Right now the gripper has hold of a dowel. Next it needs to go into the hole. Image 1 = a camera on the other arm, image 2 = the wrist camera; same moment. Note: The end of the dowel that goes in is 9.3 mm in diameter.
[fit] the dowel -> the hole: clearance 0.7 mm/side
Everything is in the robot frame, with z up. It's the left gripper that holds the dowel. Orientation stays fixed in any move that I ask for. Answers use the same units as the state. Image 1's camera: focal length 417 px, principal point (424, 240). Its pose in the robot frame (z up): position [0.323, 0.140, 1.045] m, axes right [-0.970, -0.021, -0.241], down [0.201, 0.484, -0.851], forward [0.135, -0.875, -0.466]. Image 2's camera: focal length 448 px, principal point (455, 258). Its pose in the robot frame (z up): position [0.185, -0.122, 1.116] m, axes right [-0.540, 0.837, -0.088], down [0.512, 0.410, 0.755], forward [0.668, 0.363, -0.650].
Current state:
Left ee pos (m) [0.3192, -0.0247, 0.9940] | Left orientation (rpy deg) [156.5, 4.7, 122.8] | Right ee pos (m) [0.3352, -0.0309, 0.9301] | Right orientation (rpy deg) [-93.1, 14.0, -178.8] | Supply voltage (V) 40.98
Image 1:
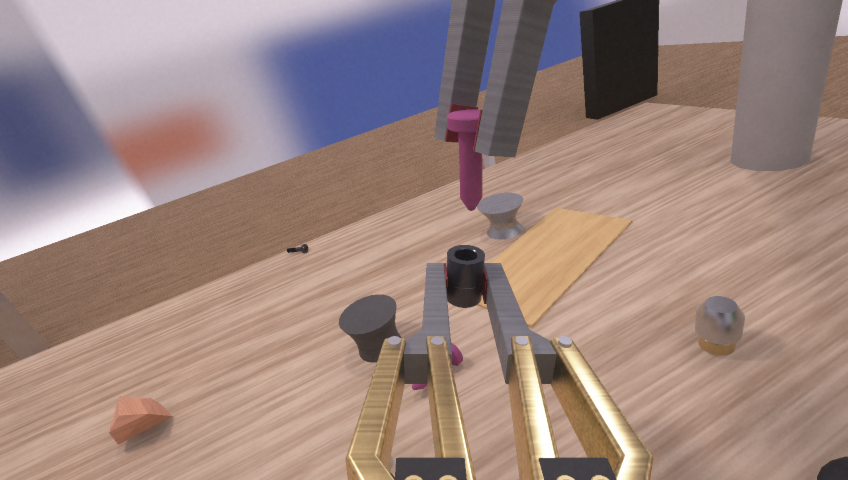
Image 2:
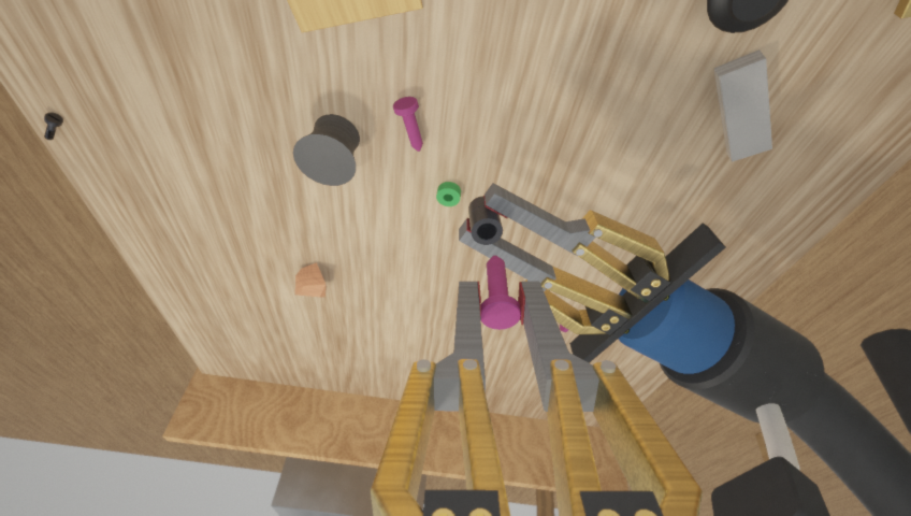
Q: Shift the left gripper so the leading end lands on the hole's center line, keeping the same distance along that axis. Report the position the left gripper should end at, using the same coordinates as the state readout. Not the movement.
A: [0.3203, -0.0259, 0.9943]
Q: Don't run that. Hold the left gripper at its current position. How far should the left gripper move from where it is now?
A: [0.0000, 0.0000, 0.0000]
